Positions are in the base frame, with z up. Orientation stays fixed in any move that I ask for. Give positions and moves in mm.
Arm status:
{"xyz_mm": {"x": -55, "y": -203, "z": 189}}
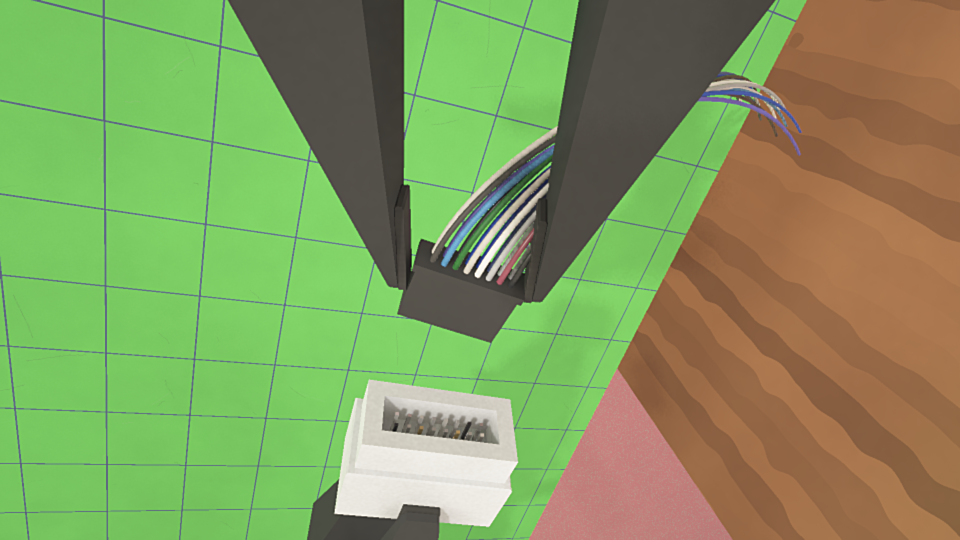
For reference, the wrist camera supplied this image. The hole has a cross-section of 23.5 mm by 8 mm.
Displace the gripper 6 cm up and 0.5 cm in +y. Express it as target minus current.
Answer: {"x": 0, "y": 5, "z": 60}
